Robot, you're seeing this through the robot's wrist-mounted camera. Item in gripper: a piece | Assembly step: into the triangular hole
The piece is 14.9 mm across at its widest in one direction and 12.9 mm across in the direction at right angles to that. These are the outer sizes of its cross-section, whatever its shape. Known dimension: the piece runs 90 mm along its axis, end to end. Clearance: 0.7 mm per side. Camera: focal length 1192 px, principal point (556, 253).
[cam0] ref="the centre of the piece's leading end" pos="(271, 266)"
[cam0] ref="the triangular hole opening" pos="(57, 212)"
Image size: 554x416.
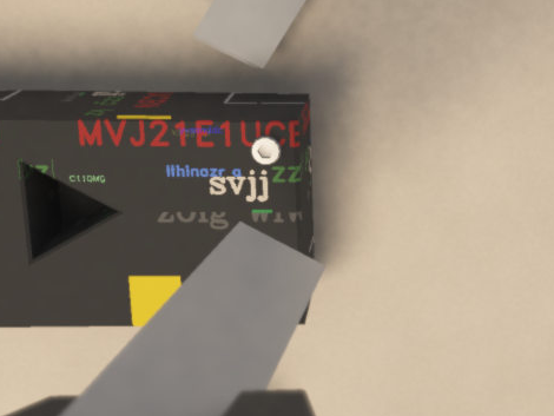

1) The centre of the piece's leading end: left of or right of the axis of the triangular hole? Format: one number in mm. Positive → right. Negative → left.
38.6
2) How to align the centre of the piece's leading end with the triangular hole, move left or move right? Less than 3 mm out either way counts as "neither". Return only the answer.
Left
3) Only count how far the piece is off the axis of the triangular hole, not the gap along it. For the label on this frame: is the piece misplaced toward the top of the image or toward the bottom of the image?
Bottom
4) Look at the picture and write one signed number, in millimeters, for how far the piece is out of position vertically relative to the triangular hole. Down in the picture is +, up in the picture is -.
+3.5 mm
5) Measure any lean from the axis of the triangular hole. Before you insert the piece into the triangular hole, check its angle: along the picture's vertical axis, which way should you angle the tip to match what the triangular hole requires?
Up
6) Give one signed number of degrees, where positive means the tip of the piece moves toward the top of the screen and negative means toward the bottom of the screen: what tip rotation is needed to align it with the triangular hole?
4
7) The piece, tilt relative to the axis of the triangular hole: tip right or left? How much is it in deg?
Right, 2°
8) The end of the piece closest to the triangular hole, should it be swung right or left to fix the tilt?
It should be swung left.
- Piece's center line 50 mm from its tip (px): (203, 367)
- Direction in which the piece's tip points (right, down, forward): [-0.07, -0.23, 0.97]
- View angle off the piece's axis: 16°
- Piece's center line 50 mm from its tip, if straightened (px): (224, 396)
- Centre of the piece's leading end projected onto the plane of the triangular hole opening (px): (286, 224)
